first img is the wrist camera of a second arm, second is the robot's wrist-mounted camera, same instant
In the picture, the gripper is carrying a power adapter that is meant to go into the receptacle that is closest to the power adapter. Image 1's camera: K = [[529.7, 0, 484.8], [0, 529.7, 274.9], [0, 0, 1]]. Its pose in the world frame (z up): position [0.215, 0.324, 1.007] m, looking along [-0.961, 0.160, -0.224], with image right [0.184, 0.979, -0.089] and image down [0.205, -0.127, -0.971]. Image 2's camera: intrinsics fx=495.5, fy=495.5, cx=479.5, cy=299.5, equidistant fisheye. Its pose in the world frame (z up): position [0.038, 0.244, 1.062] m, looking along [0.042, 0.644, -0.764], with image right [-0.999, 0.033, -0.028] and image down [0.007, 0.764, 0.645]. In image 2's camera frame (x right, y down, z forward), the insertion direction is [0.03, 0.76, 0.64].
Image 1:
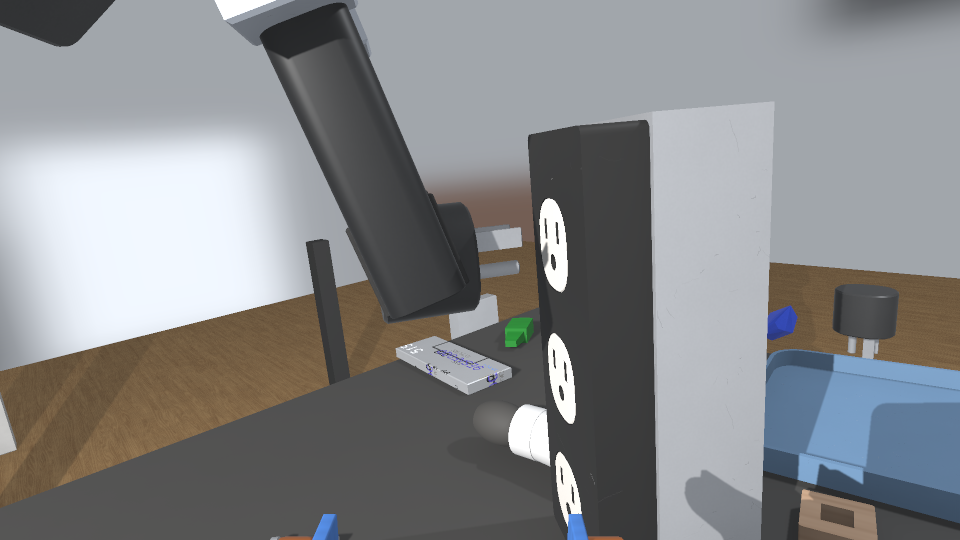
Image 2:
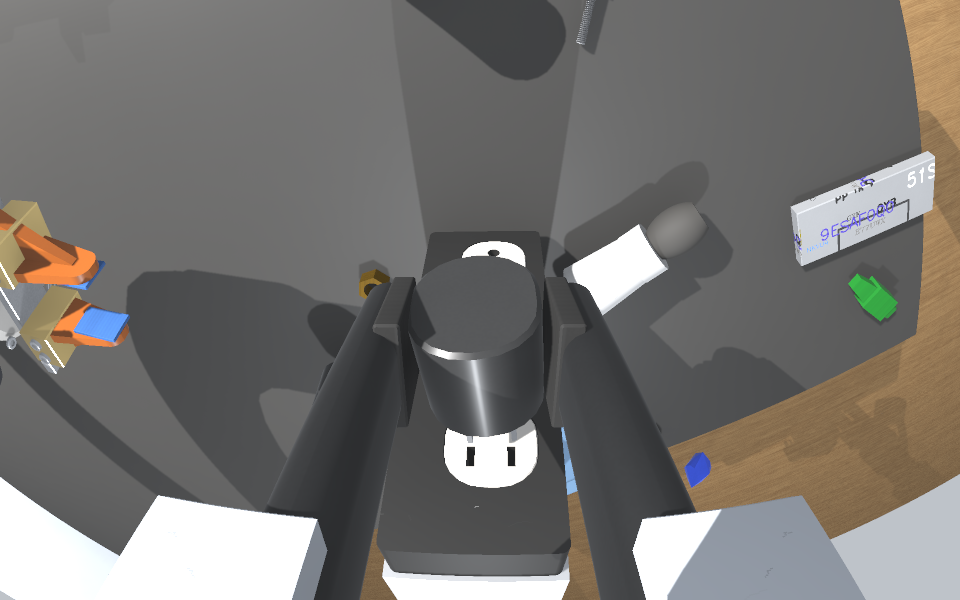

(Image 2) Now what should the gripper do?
Swing the power adapter's rear end 4 deg right, pivoting on its tip. Then push it straight in.
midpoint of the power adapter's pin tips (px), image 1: [516, 249]
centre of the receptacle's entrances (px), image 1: [552, 245]
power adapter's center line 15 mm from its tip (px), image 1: [474, 255]
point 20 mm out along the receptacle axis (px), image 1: [495, 252]
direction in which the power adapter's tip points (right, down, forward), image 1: [0.96, -0.14, 0.23]
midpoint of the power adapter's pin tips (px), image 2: [492, 419]
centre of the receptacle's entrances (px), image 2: [491, 442]
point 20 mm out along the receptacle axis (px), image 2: [490, 404]
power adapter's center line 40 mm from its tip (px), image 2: [477, 322]
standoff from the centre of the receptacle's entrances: 12.4 mm
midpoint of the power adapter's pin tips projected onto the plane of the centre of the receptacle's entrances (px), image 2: [492, 442]
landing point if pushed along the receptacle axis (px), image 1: [551, 245]

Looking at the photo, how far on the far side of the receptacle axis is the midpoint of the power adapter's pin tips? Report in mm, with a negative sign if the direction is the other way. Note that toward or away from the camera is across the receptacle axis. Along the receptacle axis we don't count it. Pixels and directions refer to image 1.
0.5
